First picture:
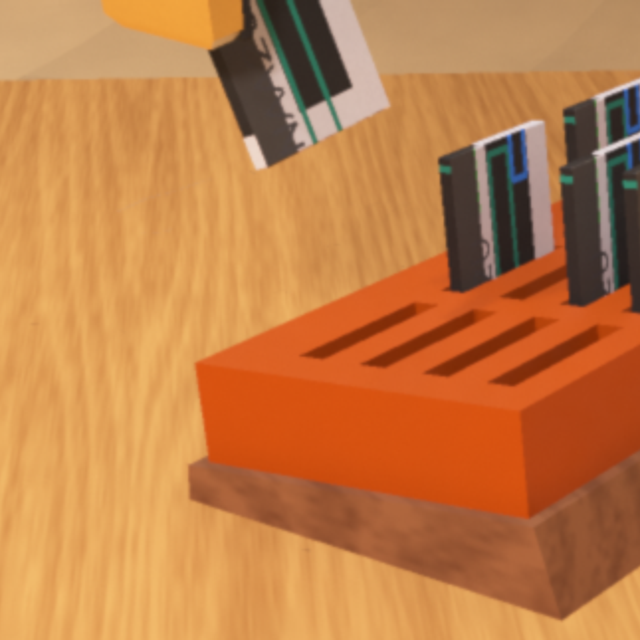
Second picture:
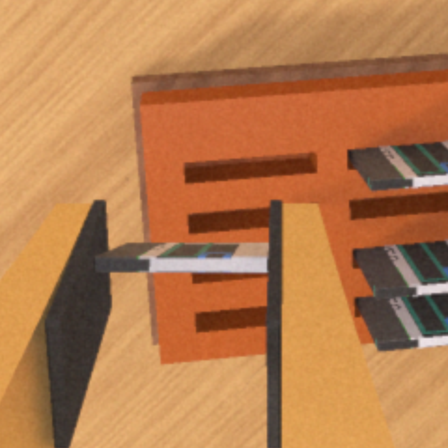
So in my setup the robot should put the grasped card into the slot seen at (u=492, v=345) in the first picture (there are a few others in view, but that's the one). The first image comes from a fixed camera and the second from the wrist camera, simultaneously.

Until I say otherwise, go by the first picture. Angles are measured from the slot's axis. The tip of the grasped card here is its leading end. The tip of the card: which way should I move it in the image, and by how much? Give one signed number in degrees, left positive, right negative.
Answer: 15.4°

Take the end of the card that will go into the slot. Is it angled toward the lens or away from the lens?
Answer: Toward the lens

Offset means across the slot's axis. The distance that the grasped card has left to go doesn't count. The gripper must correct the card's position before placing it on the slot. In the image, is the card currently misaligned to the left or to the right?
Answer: To the left

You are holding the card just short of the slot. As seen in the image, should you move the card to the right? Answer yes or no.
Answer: Yes

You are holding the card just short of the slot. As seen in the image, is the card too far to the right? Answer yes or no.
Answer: No
